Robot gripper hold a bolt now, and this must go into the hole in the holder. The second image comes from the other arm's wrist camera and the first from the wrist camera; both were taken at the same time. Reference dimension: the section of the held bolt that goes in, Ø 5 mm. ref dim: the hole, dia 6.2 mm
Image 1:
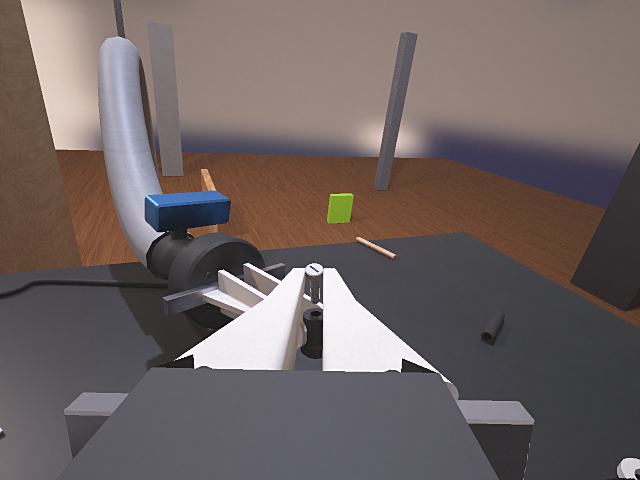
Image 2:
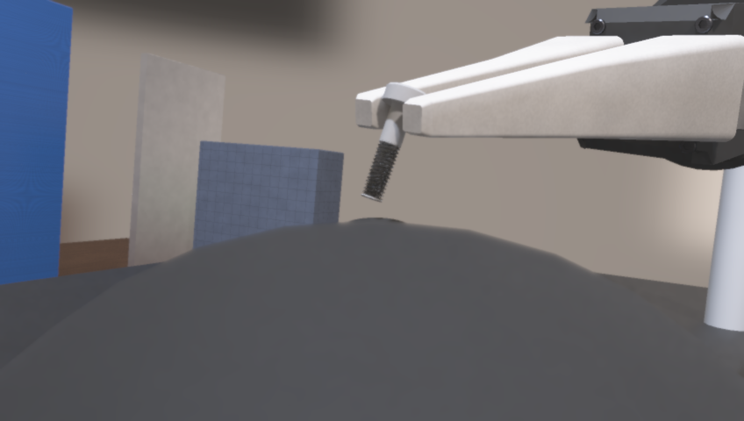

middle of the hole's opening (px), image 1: (316, 313)
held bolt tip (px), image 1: (314, 301)
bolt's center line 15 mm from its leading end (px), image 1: (314, 282)
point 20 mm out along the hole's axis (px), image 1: (316, 280)
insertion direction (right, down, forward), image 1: [-0.01, 0.97, 0.25]
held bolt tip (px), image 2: (371, 199)
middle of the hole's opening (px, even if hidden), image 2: (376, 225)
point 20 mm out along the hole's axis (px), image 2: (378, 134)
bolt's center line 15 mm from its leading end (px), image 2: (394, 132)
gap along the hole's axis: 6 mm
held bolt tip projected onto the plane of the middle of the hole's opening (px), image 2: (370, 228)
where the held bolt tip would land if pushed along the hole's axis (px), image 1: (314, 311)

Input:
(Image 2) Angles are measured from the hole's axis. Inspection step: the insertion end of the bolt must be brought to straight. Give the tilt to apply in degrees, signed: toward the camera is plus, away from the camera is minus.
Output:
-16°

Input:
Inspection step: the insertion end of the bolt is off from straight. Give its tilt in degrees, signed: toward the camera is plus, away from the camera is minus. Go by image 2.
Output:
16°

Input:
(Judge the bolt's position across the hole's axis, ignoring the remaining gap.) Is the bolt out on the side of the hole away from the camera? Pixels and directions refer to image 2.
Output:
No

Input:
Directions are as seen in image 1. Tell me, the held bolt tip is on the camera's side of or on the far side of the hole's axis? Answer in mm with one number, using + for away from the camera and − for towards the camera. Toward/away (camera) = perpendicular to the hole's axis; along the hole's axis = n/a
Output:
3
